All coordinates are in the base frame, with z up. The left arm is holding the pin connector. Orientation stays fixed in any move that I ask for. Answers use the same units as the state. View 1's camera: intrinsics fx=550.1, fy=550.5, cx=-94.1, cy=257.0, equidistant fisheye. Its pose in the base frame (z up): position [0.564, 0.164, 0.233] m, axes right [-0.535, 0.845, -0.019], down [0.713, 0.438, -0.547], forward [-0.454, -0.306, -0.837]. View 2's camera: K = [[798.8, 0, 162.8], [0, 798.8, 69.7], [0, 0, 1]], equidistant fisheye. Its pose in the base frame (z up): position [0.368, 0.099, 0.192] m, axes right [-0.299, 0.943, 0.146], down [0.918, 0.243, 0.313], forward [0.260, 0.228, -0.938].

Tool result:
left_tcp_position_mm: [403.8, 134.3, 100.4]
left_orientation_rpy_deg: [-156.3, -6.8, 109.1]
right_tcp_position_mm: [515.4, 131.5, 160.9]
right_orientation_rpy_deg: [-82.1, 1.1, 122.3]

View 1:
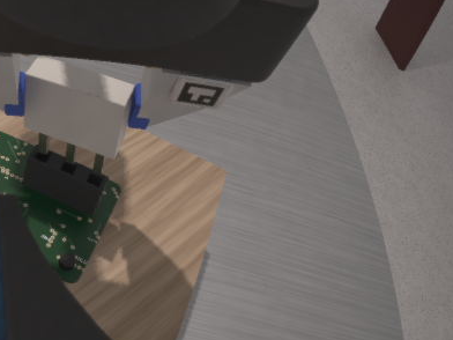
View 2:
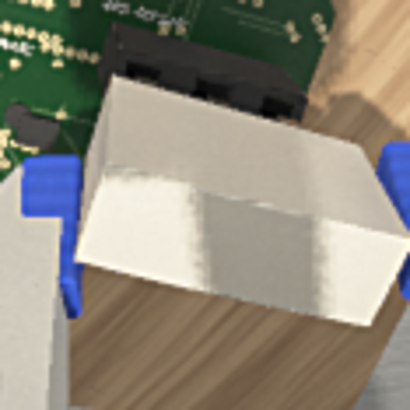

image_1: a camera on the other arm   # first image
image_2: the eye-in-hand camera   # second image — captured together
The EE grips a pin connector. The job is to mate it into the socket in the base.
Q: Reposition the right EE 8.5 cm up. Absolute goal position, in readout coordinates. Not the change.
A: [515.4, 131.5, 245.9]

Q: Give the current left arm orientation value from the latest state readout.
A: [-156.3, -6.8, 109.1]
